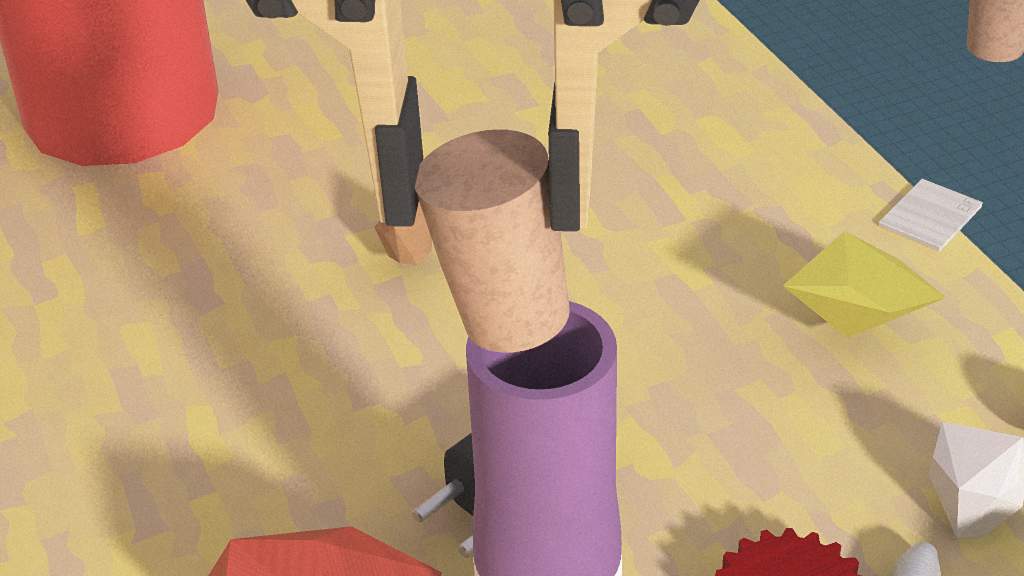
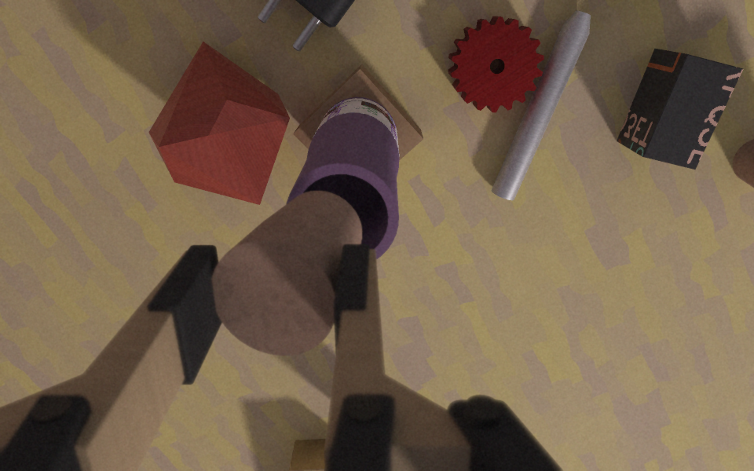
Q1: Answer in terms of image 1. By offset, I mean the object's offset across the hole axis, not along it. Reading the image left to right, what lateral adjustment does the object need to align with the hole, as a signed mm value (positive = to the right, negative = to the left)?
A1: +4.9 mm

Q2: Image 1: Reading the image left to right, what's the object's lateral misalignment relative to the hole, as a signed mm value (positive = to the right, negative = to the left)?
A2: -4.9 mm

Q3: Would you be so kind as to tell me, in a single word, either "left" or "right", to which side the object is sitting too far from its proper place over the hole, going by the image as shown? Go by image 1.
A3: left

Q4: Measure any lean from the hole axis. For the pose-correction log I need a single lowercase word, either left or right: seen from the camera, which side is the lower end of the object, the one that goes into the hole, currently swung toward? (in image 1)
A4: right
